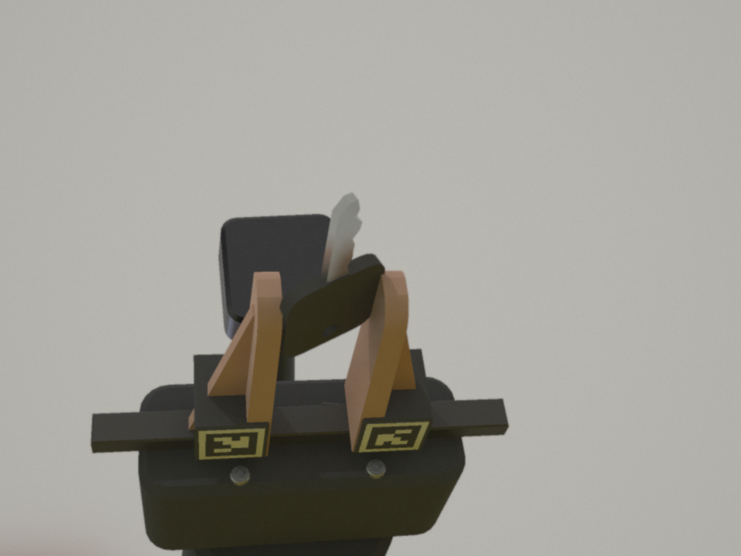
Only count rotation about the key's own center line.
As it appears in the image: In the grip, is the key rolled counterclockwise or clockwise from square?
counterclockwise
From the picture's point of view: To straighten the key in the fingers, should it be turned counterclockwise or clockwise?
clockwise
